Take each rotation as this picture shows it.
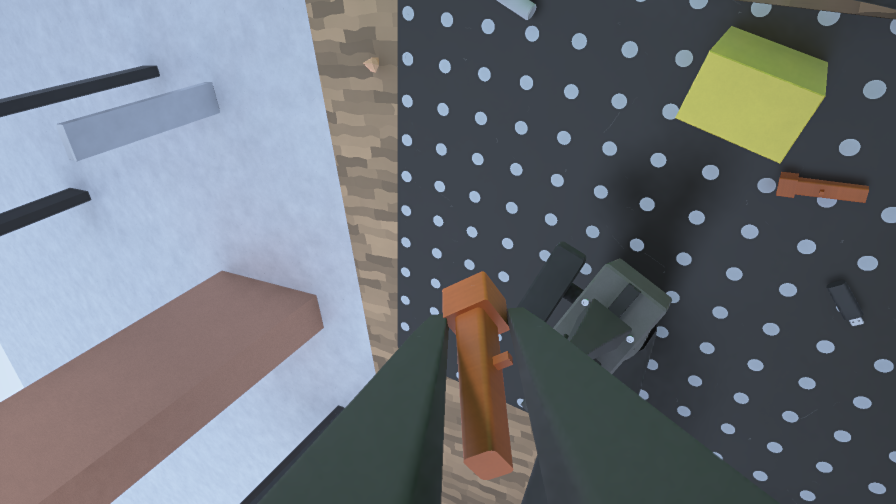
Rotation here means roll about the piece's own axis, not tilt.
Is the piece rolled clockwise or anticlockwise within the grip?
anticlockwise
